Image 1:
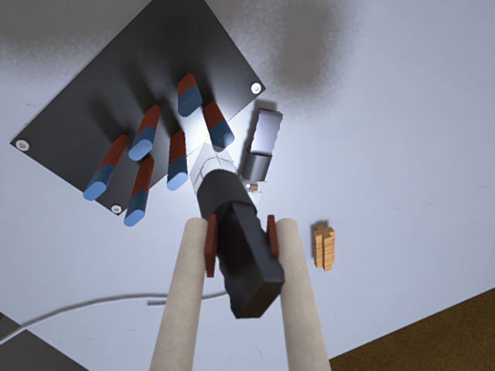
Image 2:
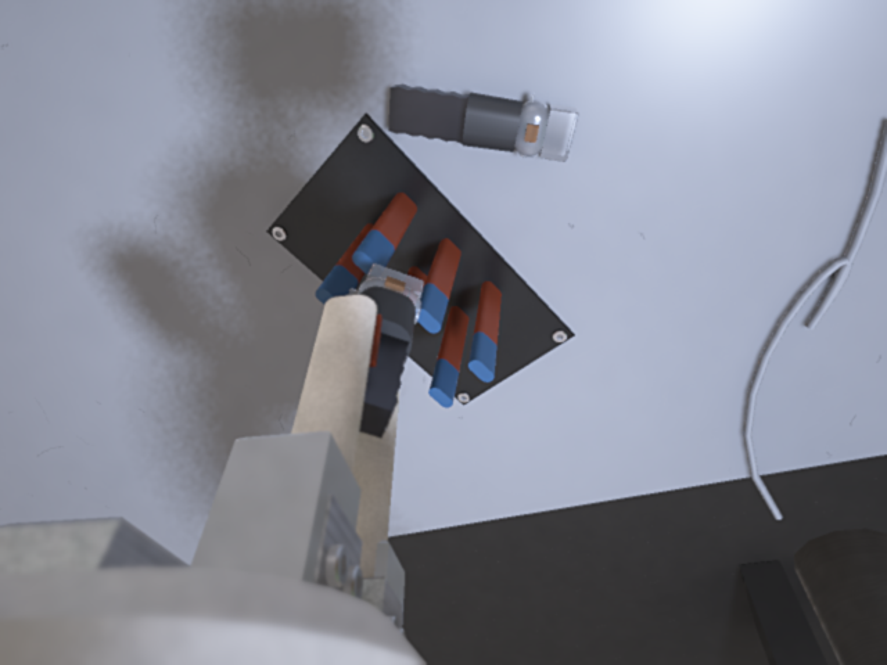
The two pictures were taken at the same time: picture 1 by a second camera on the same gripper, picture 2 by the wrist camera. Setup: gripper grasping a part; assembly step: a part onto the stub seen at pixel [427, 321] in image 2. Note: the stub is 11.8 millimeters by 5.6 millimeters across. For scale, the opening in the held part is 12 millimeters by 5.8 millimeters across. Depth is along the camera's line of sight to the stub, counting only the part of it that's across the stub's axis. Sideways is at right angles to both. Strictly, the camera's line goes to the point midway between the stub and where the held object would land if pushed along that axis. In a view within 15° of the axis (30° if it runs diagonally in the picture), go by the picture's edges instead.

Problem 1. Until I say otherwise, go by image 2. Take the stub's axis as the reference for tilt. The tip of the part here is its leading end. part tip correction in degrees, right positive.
3.8
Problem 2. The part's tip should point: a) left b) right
b
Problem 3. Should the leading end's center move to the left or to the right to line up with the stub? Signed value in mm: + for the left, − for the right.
-15.3
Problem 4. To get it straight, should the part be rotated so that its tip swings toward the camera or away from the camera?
Toward the camera
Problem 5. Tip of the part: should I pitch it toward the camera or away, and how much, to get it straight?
Toward, 8.2°
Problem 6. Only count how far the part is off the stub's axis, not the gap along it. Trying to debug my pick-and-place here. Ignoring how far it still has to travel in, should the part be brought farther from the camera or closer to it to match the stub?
Farther
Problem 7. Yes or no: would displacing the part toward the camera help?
No
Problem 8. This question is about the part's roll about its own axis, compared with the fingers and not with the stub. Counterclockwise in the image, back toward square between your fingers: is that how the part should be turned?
Yes
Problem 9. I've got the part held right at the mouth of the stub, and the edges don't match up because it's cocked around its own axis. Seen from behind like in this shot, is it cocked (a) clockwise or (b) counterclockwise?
b
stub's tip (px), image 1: (177, 181)
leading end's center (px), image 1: (207, 162)
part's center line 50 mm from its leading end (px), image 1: (238, 240)
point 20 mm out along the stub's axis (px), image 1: (177, 204)
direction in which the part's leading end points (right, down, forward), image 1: [-0.31, -0.57, 0.76]
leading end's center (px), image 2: (393, 287)
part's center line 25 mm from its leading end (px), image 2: (383, 318)
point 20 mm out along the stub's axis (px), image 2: (416, 353)
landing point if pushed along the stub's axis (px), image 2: (394, 285)
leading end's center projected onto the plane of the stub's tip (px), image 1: (207, 160)
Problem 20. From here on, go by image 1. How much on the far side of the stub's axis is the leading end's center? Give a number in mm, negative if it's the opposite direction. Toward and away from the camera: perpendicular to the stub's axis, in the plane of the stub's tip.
-9.6
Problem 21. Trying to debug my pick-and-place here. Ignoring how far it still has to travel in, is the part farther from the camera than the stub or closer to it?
Closer
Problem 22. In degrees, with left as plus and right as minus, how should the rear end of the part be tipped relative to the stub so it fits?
+5.5°
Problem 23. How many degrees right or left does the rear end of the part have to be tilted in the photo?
5.5° left.
